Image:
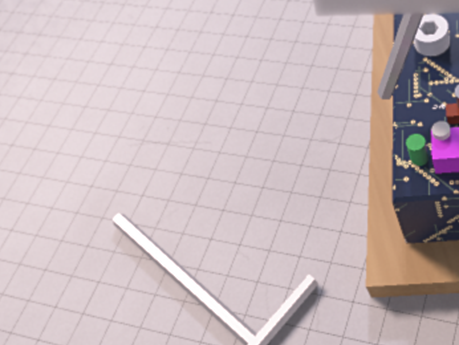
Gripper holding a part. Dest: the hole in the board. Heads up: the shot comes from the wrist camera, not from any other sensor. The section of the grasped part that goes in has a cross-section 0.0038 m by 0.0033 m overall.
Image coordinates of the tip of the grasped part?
(385, 93)

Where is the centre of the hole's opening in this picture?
(429, 27)

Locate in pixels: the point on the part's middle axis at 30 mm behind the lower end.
(410, 22)

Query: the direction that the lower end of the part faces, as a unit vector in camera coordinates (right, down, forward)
[-0.17, 0.49, 0.86]

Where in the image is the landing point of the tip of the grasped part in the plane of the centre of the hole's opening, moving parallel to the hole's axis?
(387, 101)

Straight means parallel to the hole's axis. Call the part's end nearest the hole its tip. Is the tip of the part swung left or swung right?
It's swung left.

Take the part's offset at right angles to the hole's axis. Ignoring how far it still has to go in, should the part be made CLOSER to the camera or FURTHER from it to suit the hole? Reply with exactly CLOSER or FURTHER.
FURTHER

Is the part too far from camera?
No

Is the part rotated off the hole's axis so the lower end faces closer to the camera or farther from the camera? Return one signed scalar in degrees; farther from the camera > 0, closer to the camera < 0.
12

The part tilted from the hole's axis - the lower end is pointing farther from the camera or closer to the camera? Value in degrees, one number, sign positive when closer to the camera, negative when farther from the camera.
-12
